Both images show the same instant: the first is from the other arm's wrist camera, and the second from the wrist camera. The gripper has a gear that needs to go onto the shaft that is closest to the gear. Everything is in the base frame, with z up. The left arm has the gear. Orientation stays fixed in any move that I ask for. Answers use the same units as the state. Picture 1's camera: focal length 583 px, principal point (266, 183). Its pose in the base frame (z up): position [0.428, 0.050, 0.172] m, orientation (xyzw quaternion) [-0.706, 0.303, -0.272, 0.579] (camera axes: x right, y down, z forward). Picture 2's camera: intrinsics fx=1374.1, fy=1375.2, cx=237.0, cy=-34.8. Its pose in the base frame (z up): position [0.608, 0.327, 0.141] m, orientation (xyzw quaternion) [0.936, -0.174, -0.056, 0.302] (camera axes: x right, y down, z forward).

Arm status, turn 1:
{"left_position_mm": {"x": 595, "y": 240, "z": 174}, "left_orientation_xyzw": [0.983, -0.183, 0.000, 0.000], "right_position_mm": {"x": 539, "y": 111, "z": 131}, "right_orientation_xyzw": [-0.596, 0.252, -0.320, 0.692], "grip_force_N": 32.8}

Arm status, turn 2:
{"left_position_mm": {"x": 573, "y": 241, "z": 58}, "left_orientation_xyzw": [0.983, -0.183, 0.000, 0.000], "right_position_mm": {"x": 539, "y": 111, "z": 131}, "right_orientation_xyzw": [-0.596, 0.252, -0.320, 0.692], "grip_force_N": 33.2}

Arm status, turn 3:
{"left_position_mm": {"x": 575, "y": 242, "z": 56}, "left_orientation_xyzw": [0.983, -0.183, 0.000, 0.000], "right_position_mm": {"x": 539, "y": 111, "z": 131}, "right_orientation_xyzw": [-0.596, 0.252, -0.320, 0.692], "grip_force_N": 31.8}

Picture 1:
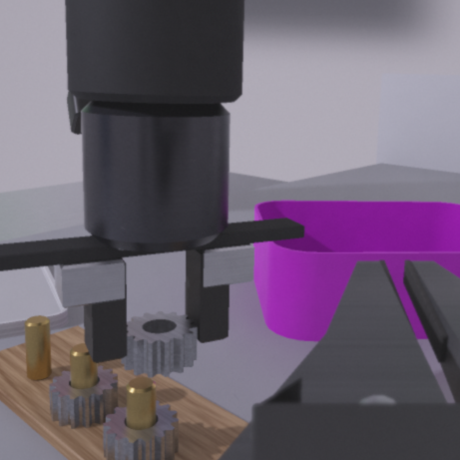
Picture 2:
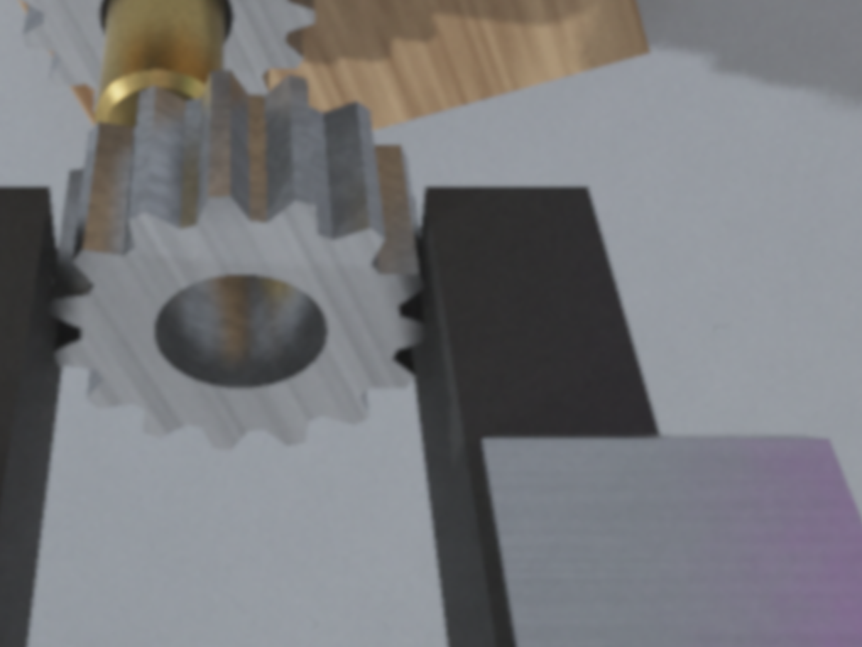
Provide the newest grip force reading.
31.8 N
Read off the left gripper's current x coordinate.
575
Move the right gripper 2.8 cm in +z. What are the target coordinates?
{"x": 539, "y": 111, "z": 159}
